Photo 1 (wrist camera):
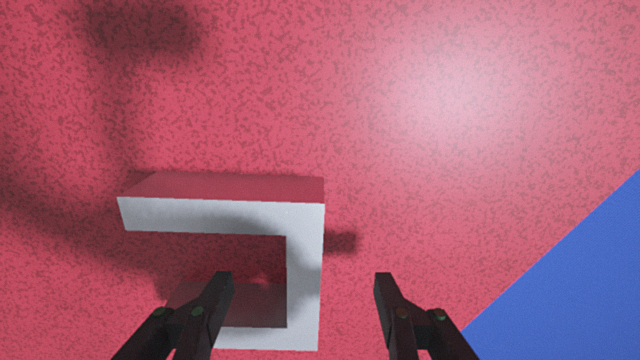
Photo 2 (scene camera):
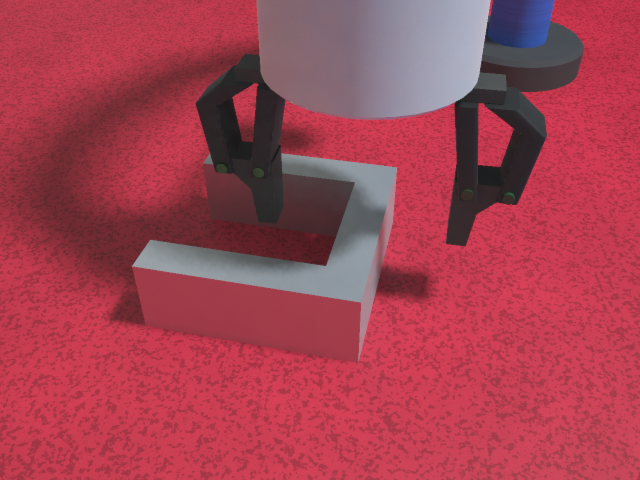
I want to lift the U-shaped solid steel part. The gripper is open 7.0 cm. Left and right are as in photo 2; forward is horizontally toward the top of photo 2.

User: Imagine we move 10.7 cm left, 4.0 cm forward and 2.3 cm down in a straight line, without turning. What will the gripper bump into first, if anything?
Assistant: The U-shaped solid steel part
